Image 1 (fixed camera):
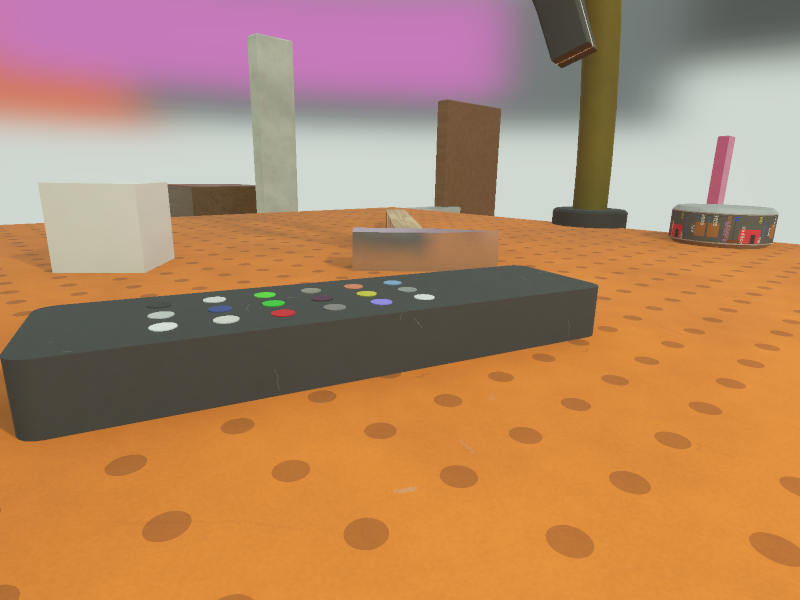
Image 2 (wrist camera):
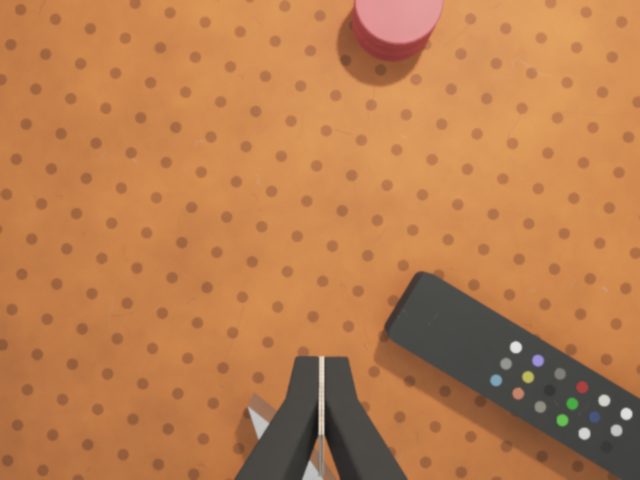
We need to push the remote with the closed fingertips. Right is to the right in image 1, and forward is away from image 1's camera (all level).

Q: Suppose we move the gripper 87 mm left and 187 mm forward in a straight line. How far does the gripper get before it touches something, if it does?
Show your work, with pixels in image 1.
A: Path of the gripper's tip: (574, 55) to (395, 104)
Height above the table: 116 mm to 116 mm
Nothing is in the way.
Answer: All the way
